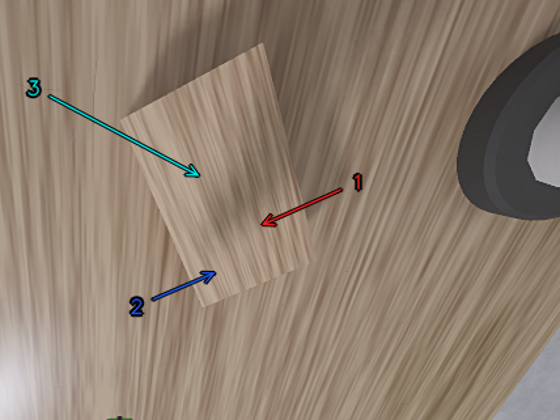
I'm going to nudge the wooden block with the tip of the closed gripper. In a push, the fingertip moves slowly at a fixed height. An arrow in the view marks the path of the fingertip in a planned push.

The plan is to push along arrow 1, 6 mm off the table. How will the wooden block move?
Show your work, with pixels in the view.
The push goes from [340, 189] to [263, 224].
In the view, it goes mostly left.
The center of mass is at [220, 191]. Projected to the push's height, it's at [215, 188].
The push's line passes below the center of mass.
Pushing left, below the center of mass, turns it clockwise.
Answer: It slides, and turns clockwise by about 20° (seen from above).
